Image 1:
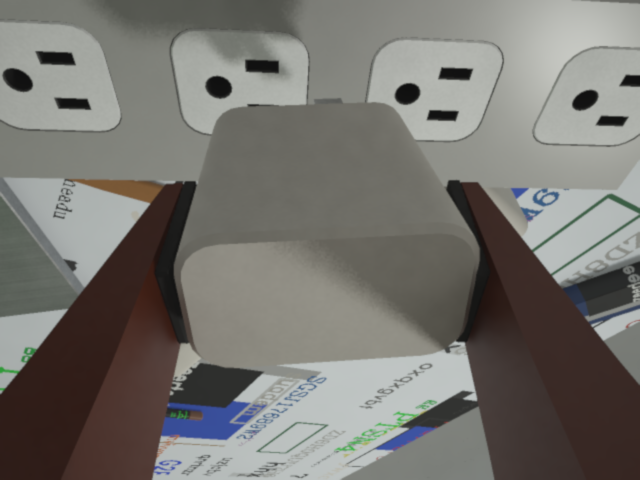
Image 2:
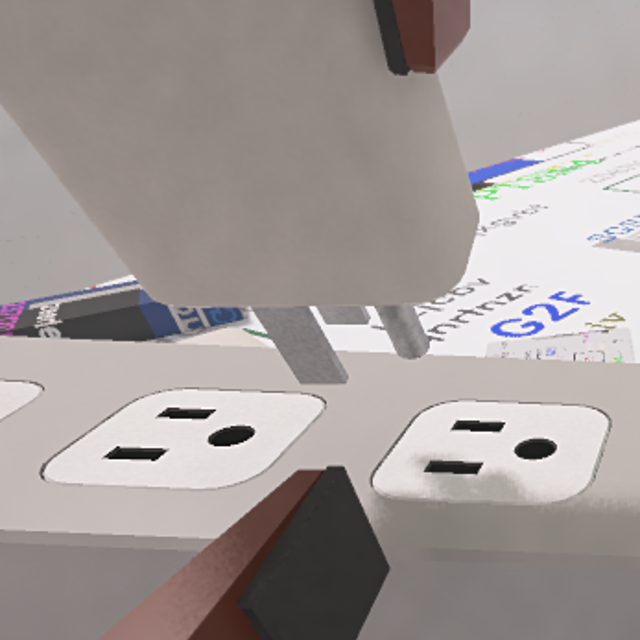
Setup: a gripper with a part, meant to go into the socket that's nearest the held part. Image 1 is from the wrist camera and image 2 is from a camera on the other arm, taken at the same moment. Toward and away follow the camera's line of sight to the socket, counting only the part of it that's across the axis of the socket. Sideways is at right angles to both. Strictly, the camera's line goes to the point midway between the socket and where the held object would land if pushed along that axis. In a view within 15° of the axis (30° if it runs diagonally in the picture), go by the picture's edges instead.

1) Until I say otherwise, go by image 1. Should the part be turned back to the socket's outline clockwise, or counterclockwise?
clockwise

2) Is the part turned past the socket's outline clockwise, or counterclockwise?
counterclockwise

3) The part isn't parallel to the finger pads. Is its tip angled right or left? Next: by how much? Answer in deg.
4.3 degrees left

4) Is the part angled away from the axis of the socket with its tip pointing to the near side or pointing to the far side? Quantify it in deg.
17.7 degrees to the far side
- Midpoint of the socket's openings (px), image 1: (242, 88)
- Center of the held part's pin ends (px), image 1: (305, 128)
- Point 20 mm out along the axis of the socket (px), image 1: (237, 139)
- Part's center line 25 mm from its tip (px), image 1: (312, 174)
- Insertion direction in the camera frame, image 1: [-0.04, -0.77, 0.63]
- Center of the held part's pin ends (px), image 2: (373, 351)
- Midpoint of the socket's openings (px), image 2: (498, 447)
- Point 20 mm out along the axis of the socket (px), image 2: (475, 325)
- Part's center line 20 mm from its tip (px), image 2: (308, 225)
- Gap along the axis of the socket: 15.4 mm
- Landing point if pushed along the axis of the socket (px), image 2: (400, 442)
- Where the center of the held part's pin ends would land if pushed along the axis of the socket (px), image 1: (304, 90)

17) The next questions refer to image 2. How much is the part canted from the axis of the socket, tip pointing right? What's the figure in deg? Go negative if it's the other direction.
8.1

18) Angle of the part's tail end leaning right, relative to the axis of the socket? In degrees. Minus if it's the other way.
-8.1
